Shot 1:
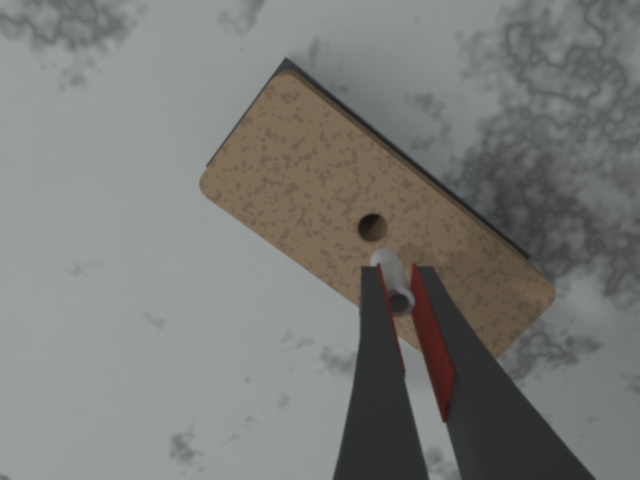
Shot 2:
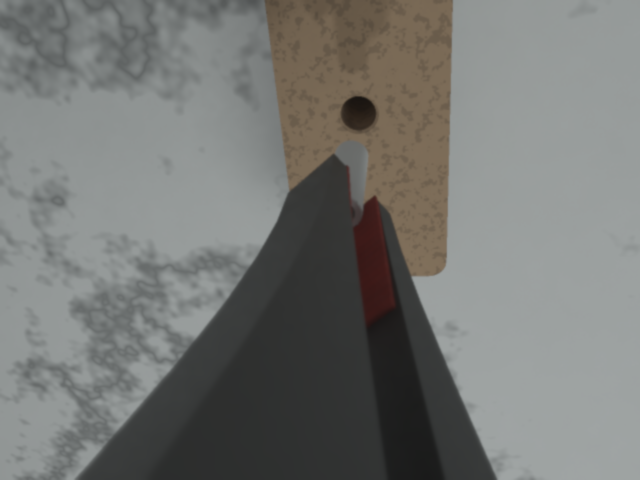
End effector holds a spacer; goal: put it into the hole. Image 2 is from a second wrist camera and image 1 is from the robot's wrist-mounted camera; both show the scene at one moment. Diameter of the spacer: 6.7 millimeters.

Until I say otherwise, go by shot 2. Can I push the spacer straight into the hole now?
Yes. It's lined up and straight, so push it straight in.
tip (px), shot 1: (384, 261)
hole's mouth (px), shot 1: (373, 228)
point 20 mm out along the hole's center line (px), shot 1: (381, 252)
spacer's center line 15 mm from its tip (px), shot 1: (392, 286)
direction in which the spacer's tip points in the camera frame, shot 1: [-0.01, -0.32, 0.95]
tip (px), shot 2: (351, 156)
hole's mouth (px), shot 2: (358, 114)
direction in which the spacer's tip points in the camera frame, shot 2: [0.11, -0.52, 0.85]
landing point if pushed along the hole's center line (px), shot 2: (358, 113)
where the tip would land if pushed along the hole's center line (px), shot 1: (373, 229)
